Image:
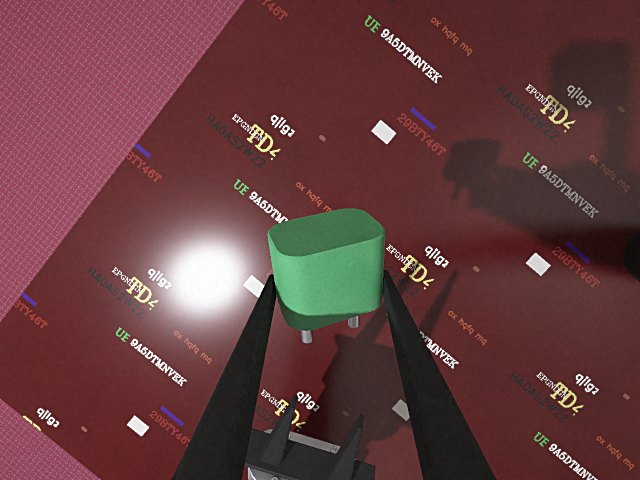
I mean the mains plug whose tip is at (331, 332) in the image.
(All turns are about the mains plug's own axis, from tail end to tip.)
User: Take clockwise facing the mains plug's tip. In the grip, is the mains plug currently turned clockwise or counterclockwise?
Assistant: clockwise
